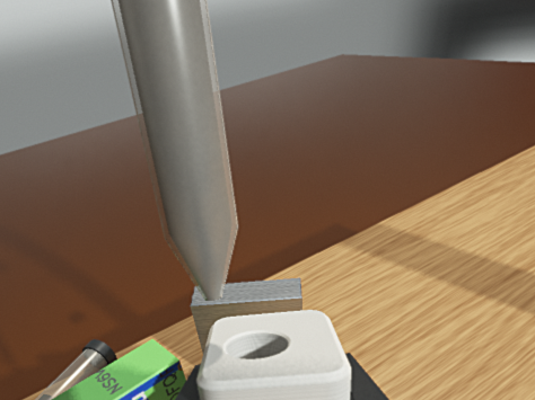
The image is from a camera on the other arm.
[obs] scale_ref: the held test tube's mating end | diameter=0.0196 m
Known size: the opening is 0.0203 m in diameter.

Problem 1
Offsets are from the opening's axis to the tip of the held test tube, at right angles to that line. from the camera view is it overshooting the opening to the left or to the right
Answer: to the left

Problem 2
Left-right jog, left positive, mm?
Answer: -11.3 mm

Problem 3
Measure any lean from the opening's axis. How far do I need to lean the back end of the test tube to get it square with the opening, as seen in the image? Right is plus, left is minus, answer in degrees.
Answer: 2.1°

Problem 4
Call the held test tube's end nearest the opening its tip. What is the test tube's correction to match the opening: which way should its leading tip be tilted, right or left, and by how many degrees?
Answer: Left, 2.1 degrees

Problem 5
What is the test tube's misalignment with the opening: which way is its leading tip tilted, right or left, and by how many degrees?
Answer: Right, 2.1 degrees

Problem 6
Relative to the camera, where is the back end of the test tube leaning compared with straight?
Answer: Away from the camera

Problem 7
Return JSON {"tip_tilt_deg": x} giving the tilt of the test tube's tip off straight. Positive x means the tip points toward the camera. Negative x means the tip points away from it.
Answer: {"tip_tilt_deg": 3.4}

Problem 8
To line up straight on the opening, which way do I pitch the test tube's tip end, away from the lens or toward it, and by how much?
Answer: Away from the lens, 3.4°

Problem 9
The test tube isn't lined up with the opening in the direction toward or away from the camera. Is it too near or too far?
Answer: Too near

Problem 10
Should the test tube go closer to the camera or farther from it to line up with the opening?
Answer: Farther
